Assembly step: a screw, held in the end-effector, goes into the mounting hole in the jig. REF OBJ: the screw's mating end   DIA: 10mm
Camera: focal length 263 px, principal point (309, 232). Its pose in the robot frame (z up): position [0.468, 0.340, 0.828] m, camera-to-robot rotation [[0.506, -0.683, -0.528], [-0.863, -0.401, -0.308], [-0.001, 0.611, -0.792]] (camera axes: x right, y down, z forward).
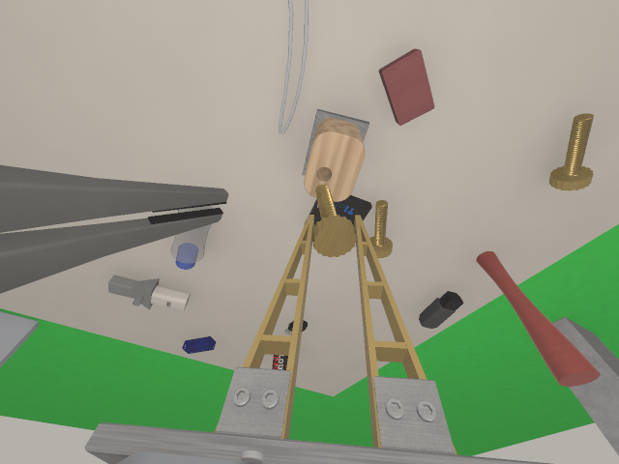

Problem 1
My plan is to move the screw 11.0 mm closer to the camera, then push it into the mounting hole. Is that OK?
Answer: Not yet. Swing the screw's back end 10 deg left and 4 deg closer to the camera, pivoting on its tip. Then make that move, and guide it straight in.

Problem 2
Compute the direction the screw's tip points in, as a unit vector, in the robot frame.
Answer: [0.00, 0.11, -0.99]

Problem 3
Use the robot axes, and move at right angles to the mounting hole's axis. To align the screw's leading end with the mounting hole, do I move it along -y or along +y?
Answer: +y

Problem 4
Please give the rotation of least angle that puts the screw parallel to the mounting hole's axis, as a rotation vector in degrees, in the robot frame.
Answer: [-11, -2, 0]

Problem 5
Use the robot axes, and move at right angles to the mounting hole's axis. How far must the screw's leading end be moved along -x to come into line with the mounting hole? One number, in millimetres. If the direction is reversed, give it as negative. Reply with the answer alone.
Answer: -9.9

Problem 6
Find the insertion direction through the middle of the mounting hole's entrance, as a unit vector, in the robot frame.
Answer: [0.03, -0.08, -1.00]
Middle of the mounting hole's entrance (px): (324, 174)
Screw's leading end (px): (322, 189)
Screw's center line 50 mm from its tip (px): (334, 238)
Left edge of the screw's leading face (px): (315, 189)
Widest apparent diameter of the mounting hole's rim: 15 px
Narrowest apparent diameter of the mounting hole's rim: 14 px
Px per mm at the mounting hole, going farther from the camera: 1.4
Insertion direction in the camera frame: [0.09, -0.59, 0.80]
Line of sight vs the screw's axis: 33 deg
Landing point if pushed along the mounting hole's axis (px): (322, 189)
